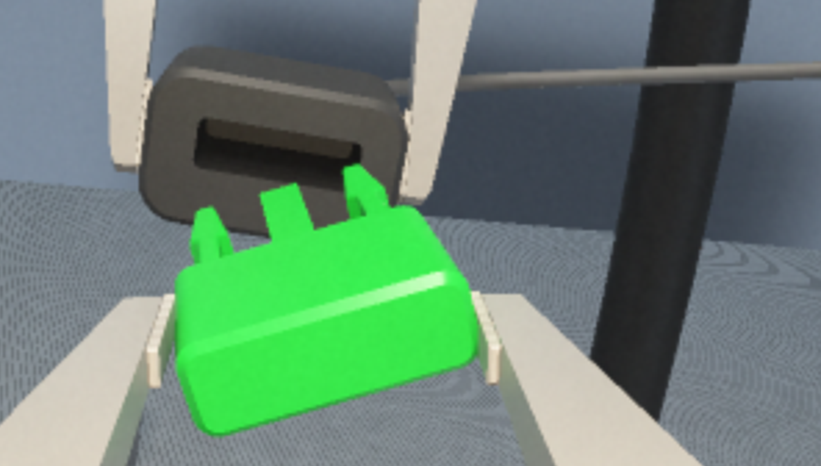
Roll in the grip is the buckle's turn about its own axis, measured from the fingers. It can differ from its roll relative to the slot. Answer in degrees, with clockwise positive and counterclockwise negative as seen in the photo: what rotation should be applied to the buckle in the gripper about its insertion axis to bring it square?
+14°
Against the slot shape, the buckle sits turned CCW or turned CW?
CCW
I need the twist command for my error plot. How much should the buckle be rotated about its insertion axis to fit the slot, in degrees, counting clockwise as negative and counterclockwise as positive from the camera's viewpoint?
-24°
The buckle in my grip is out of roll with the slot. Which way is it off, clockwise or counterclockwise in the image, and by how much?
Counterclockwise, by 24°.
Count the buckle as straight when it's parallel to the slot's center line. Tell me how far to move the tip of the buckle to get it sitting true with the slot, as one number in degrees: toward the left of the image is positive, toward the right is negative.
-7°
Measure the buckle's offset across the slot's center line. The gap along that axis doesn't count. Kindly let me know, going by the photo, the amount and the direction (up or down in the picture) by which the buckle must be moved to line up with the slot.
Up, 1.4 mm
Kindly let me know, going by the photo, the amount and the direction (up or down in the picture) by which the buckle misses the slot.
Down, 1.4 mm
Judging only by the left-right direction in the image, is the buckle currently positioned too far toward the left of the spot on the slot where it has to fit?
No
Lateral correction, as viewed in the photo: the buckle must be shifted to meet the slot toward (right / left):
Left
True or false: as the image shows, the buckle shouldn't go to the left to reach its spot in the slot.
False
